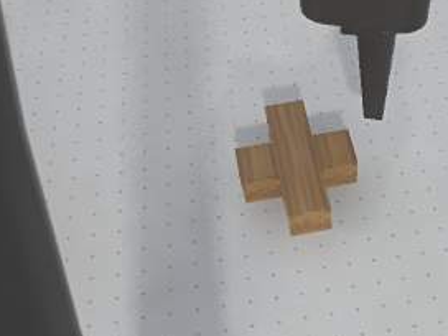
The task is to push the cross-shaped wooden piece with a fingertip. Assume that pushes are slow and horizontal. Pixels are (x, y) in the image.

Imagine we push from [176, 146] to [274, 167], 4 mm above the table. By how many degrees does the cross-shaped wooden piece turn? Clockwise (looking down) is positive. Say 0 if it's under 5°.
-11
